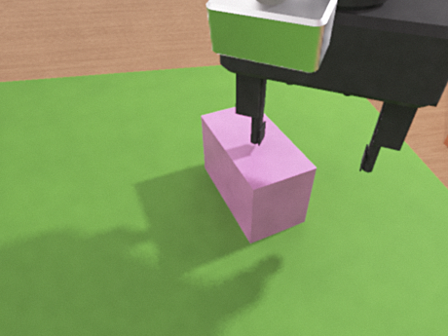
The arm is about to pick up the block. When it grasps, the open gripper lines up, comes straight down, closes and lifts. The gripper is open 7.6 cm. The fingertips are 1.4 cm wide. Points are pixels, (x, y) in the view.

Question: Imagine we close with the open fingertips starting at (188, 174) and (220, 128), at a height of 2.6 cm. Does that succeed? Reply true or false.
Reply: false
